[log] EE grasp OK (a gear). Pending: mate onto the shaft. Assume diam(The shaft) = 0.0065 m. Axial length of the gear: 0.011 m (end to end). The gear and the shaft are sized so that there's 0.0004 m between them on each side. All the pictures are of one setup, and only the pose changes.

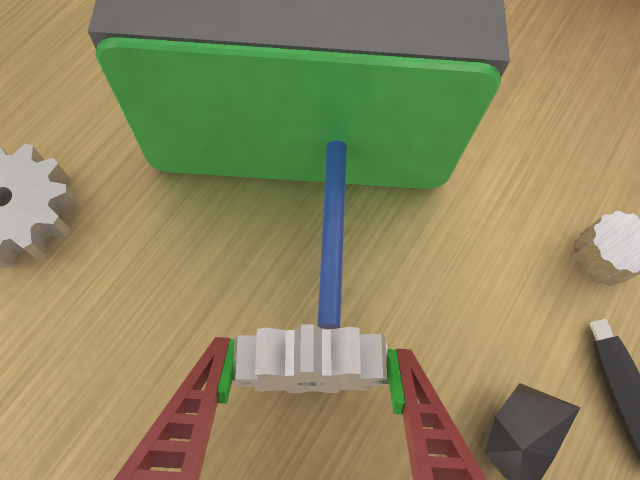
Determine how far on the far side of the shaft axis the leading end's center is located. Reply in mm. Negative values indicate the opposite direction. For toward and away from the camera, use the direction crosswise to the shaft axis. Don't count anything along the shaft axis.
-3.2
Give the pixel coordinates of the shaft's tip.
[328, 326]

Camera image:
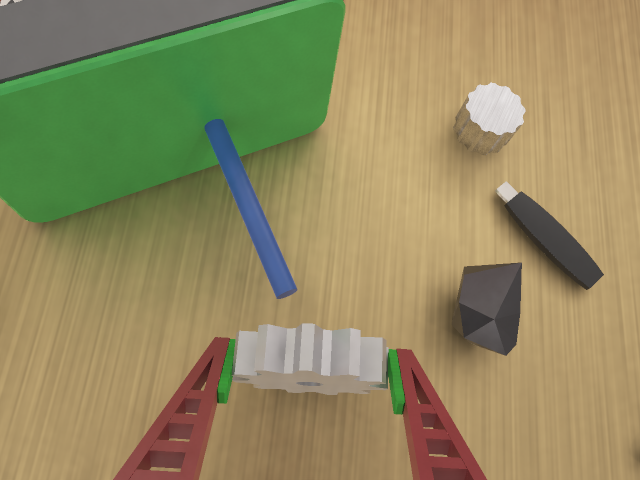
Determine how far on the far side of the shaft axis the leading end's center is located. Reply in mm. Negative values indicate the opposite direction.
-1.9
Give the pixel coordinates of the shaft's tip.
[287, 294]
